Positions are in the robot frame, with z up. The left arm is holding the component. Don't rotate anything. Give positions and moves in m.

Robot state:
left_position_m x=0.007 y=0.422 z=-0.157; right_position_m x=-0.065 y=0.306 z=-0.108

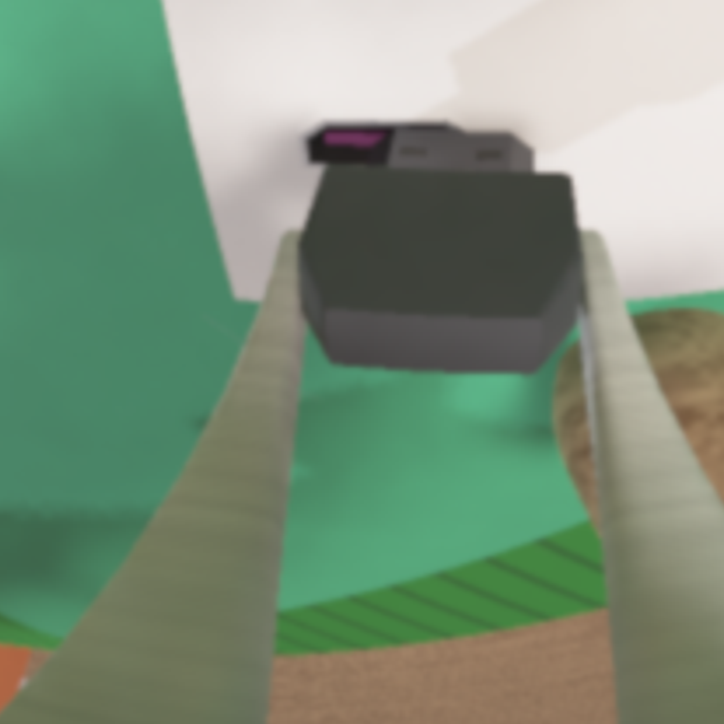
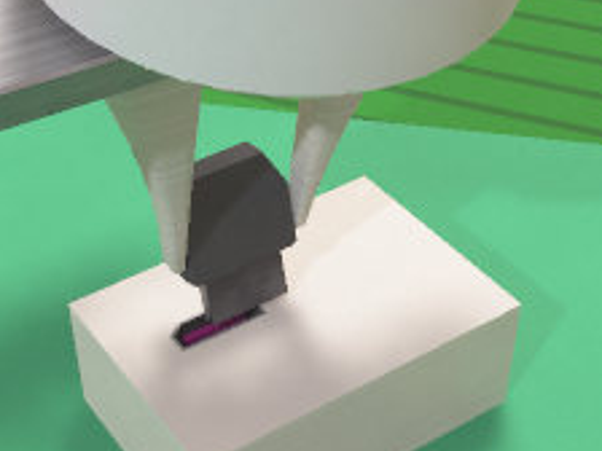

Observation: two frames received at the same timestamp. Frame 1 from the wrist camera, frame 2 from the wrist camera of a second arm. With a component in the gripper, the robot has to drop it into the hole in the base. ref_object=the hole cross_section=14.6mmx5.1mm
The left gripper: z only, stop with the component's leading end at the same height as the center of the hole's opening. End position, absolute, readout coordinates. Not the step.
x=0.007 y=0.422 z=-0.158
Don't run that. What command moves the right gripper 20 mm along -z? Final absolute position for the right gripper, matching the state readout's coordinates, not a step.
x=-0.065 y=0.306 z=-0.128
